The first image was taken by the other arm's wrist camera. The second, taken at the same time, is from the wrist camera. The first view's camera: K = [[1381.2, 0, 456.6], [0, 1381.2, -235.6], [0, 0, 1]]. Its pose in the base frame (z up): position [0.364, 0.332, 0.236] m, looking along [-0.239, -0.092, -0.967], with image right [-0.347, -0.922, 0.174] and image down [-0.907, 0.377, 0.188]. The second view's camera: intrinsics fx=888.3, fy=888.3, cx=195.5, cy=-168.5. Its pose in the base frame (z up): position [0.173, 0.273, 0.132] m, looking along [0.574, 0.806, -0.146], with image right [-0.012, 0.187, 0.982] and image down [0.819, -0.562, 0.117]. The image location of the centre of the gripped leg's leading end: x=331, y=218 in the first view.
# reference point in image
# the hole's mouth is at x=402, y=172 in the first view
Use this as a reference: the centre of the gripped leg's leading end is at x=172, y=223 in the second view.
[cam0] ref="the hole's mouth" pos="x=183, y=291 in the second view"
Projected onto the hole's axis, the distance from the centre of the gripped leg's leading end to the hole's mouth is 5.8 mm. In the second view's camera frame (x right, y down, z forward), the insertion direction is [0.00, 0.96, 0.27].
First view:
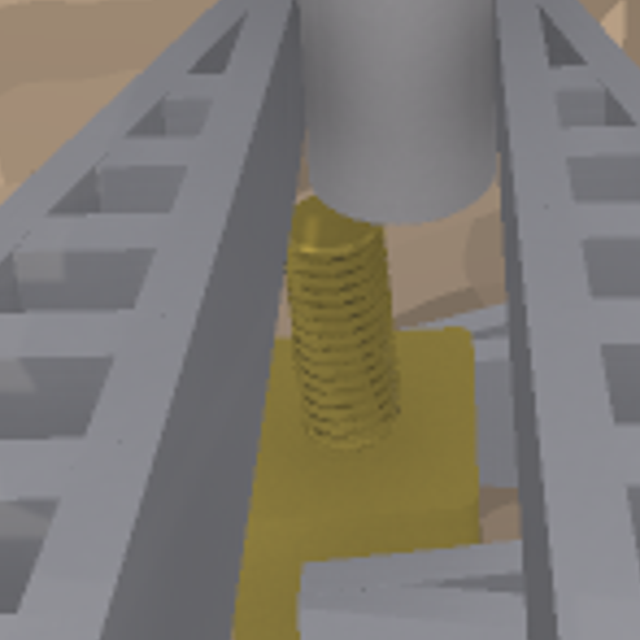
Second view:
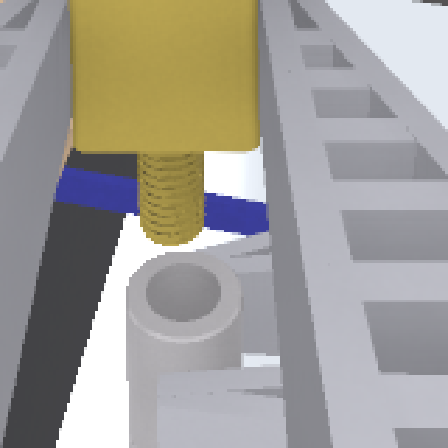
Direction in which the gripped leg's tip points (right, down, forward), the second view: [0.01, 0.95, 0.31]

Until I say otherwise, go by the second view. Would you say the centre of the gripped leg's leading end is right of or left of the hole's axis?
Left
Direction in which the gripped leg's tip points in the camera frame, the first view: [-0.06, -0.96, -0.28]
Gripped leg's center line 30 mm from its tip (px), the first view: x=357, y=478

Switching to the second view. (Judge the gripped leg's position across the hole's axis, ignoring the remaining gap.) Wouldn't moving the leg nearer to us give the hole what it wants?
Yes

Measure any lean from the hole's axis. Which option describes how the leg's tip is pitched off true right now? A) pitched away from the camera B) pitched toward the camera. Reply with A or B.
A

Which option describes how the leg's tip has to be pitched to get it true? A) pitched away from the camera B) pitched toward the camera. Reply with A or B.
B
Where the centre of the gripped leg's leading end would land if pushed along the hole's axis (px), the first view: x=329, y=163
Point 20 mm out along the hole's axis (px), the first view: x=409, y=357
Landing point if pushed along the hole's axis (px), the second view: x=172, y=256
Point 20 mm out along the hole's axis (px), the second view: x=182, y=172
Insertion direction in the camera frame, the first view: [-0.02, -0.96, -0.27]
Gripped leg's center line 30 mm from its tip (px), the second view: x=168, y=49

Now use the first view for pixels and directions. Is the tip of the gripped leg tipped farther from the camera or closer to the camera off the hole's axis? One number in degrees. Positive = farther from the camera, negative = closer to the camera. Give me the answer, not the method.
-0.1

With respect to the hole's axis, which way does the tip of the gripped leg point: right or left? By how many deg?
Left, 2.4 deg

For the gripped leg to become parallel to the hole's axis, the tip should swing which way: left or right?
Right

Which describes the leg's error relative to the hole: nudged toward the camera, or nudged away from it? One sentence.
It's nudged away from the camera.

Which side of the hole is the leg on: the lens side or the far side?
the far side
